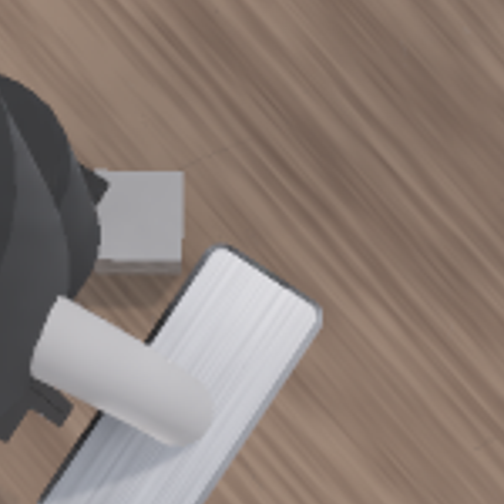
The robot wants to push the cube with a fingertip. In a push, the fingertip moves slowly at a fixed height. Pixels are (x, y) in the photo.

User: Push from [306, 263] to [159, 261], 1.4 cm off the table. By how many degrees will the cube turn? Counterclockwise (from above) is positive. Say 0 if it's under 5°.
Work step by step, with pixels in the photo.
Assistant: In the photo, it goes mostly left.
The center of mass is at [138, 223].
The push's line passes below the center of mass.
Pushing left, below the center of mass, turns it clockwise.
Answer: -36
